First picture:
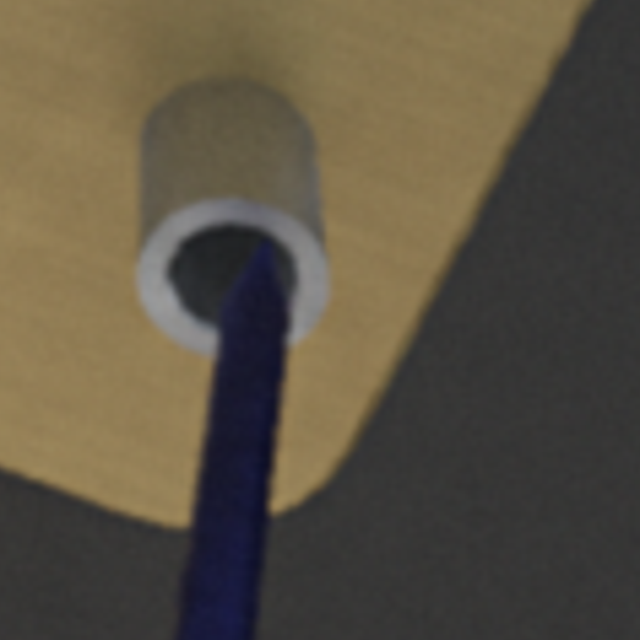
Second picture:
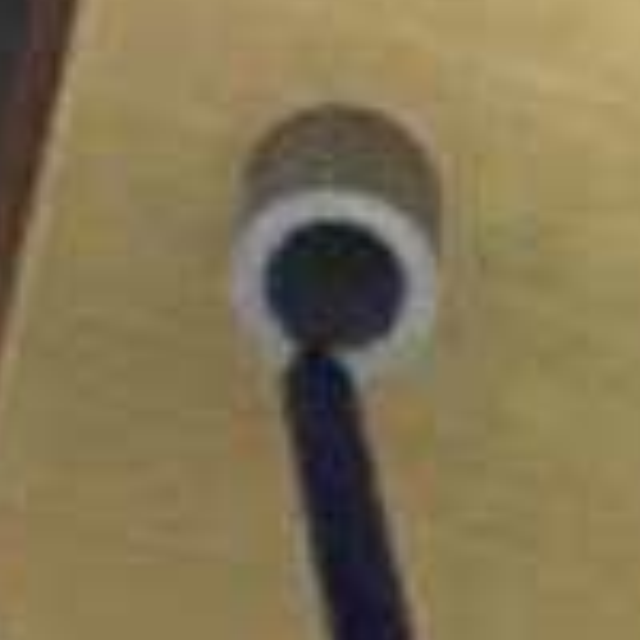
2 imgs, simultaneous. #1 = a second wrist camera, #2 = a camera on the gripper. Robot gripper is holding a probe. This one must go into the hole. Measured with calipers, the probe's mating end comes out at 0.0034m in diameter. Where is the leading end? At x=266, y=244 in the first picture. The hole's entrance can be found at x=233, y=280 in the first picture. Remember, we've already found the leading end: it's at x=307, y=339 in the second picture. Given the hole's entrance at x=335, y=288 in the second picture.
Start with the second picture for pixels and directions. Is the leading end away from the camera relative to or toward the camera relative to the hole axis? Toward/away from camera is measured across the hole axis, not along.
away
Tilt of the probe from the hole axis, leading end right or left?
left
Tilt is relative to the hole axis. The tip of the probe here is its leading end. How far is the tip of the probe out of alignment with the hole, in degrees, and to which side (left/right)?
7 degrees, left
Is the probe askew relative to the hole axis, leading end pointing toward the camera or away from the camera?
away
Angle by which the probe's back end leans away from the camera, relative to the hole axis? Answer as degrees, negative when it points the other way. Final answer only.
-2
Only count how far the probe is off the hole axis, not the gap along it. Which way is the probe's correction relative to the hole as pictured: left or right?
Right
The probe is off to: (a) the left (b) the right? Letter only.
a
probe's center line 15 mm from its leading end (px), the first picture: x=235, y=472
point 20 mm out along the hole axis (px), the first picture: x=247, y=604
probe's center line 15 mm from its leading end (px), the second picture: x=340, y=492
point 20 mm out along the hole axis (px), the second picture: x=320, y=503
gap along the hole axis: 0.2 mm
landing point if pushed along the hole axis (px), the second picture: x=307, y=337
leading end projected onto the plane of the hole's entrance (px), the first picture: x=266, y=242
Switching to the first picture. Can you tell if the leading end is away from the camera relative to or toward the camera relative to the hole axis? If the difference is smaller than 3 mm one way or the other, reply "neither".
neither
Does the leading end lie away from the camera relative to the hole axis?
no
